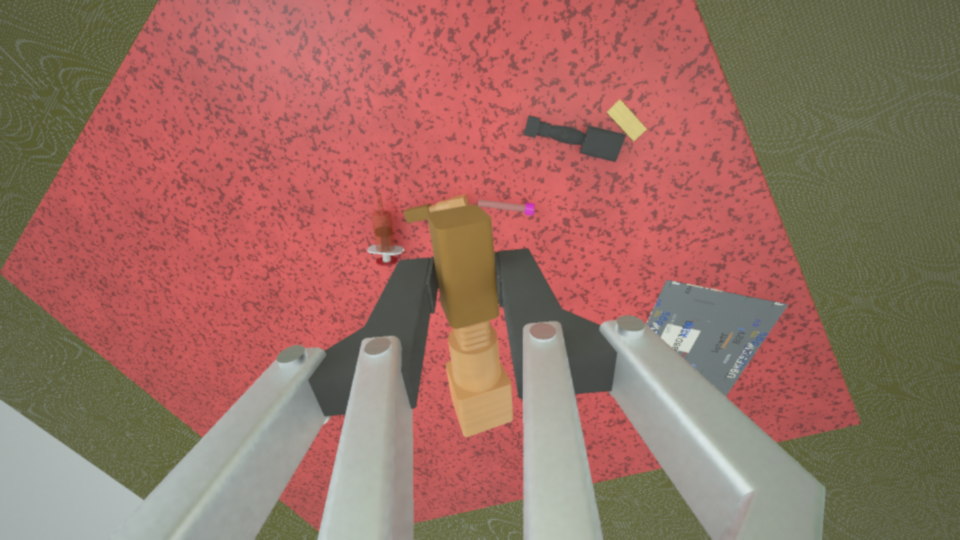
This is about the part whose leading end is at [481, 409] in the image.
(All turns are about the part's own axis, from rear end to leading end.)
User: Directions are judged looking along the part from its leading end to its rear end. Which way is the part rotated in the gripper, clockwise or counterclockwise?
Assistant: clockwise
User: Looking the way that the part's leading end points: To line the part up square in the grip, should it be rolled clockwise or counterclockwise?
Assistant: clockwise
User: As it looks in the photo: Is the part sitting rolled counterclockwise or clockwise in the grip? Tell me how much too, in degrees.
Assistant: 16° counterclockwise
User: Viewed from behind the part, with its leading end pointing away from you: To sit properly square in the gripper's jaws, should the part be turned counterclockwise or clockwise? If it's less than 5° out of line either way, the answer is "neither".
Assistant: clockwise
